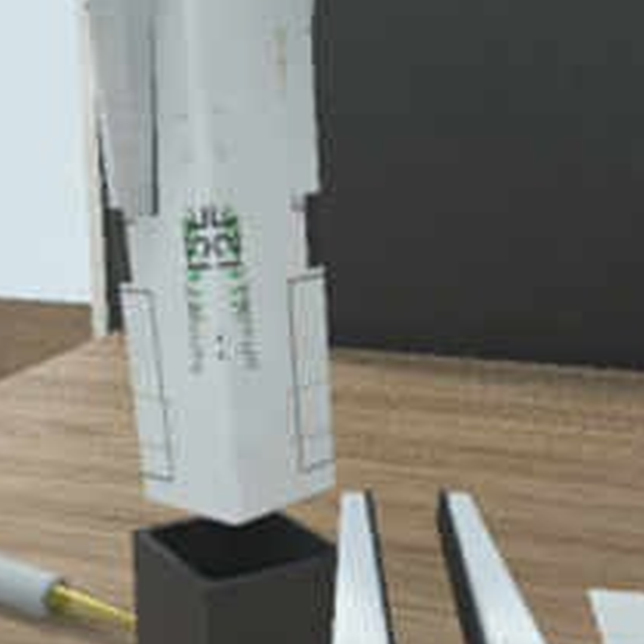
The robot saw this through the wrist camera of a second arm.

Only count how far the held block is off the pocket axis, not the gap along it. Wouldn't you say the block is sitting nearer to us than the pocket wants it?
Yes
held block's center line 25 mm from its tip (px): [228, 358]
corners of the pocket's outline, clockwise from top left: [142, 530], [263, 505], [340, 552], [210, 584]
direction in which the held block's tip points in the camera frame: [0.08, 0.93, 0.36]
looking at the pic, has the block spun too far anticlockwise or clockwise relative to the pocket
anticlockwise
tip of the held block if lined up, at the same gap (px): [239, 485]
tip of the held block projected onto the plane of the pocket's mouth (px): [240, 546]
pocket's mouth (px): [239, 541]
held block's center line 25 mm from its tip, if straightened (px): [240, 358]
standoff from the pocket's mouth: 11.7 mm
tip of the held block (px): [240, 490]
